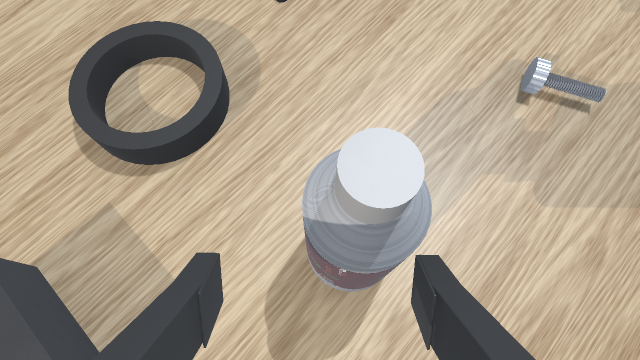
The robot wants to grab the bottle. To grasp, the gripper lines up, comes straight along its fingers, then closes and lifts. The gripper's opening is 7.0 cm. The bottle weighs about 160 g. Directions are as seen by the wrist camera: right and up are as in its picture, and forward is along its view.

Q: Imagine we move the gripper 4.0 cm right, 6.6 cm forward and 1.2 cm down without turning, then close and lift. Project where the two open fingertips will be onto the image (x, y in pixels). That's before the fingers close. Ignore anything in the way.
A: (327, 268) and (459, 270)

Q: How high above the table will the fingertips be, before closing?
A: 3.0 cm

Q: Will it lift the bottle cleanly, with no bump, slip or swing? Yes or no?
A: No

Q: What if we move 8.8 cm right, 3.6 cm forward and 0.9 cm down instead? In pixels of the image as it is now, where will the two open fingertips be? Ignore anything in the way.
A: (433, 278) and (586, 279)

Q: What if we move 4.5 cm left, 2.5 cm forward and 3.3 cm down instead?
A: (131, 339) and (295, 341)

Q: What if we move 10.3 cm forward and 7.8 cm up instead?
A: (262, 112) and (374, 113)

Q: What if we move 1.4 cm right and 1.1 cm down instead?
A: (260, 307) and (451, 309)
